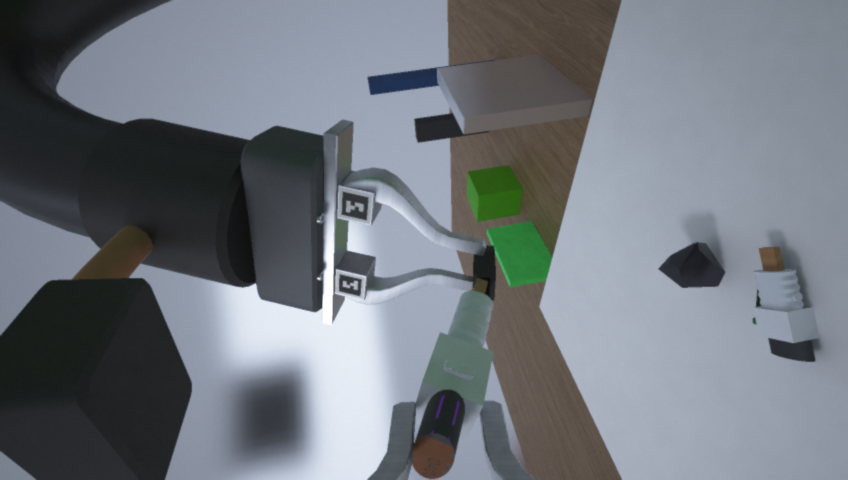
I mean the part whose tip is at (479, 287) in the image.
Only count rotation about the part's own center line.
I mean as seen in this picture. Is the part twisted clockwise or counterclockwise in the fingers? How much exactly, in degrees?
clockwise, 14°

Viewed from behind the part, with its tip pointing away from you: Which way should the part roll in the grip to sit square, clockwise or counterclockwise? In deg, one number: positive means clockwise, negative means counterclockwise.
-14
